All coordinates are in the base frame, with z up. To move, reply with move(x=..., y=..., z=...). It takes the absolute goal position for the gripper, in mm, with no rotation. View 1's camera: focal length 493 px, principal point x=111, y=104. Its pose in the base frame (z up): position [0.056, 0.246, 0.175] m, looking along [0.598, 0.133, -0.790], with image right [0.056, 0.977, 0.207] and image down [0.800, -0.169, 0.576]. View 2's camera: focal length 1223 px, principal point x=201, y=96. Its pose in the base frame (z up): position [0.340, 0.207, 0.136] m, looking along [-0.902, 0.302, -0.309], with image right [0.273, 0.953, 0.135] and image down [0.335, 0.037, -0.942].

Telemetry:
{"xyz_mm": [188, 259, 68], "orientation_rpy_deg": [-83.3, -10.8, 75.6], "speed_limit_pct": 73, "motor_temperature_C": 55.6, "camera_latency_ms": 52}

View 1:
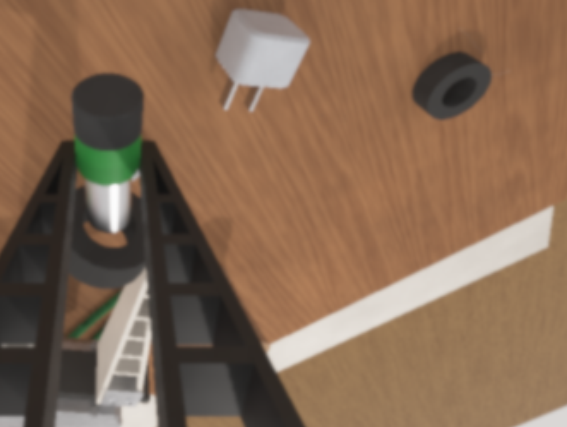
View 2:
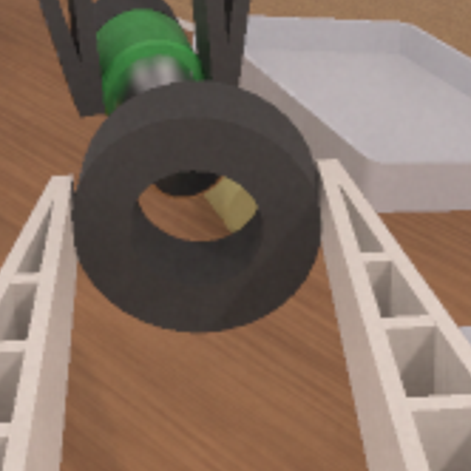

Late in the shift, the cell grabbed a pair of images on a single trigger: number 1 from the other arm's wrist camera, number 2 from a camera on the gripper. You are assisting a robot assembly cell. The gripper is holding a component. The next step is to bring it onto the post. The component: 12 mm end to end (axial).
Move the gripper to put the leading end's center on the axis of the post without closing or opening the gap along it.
move(x=188, y=258, z=69)
